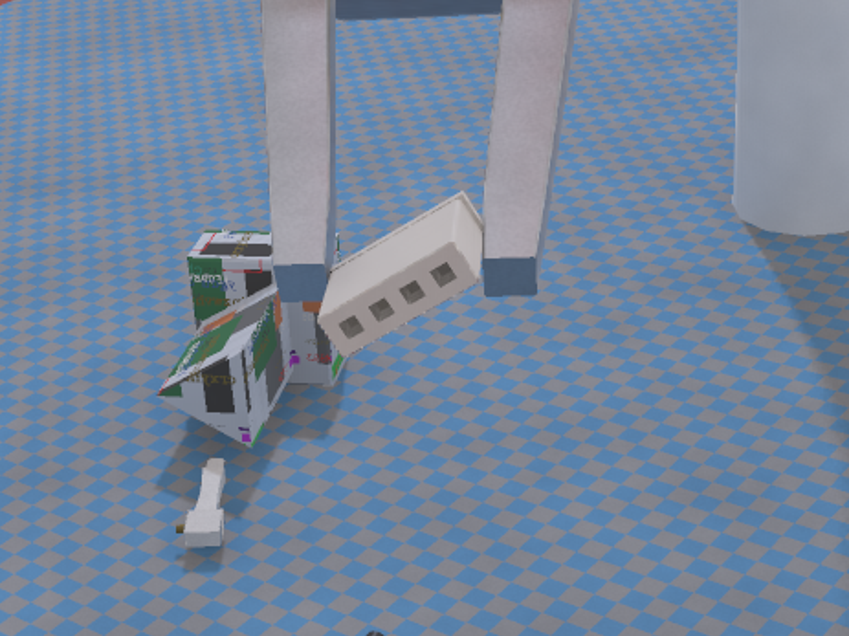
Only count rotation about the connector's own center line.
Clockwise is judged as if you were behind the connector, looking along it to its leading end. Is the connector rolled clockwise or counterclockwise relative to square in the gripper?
Clockwise
